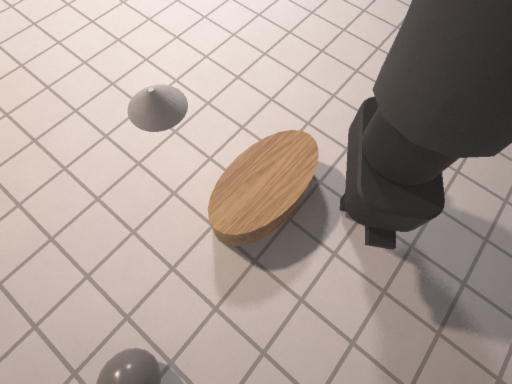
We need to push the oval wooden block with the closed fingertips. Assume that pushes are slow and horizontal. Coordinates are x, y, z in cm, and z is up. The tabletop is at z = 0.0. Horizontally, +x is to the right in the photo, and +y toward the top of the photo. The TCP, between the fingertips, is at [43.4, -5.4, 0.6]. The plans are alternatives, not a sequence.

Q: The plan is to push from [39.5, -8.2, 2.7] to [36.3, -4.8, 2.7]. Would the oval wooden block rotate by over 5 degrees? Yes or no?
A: No

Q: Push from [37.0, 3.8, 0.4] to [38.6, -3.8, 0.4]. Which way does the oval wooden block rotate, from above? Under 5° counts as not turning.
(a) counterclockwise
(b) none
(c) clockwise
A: c

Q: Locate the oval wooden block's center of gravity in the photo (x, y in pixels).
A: [264, 187]

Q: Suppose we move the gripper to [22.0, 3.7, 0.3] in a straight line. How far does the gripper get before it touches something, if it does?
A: About 3.3 cm

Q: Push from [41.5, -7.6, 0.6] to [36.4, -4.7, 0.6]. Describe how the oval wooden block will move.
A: It slides along with almost no turn.

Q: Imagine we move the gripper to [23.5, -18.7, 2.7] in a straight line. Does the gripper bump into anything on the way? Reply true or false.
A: true
